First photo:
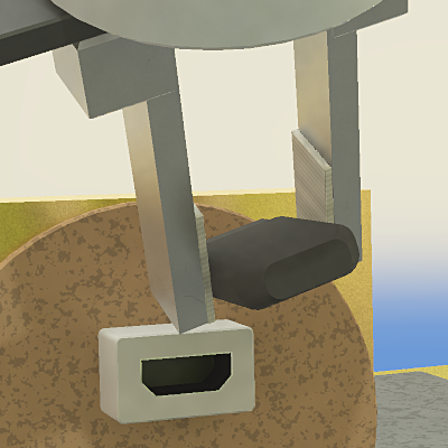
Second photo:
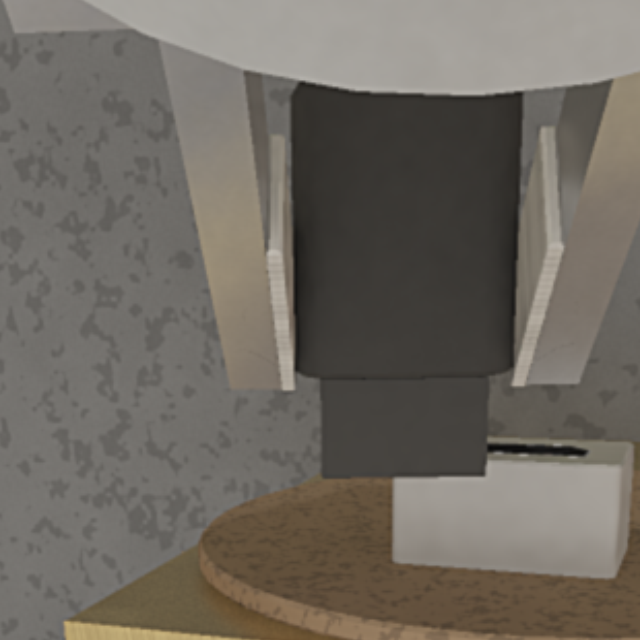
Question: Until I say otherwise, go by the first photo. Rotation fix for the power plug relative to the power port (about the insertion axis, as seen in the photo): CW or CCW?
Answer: CW
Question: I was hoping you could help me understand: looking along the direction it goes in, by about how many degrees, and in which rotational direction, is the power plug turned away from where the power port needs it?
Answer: 18° counterclockwise
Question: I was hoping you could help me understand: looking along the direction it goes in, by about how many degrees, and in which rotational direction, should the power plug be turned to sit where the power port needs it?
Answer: 18° clockwise
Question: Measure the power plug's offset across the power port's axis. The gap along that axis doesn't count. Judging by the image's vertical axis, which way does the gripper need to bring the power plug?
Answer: Down
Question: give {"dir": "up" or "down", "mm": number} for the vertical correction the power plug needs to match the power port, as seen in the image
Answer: {"dir": "down", "mm": 29.0}
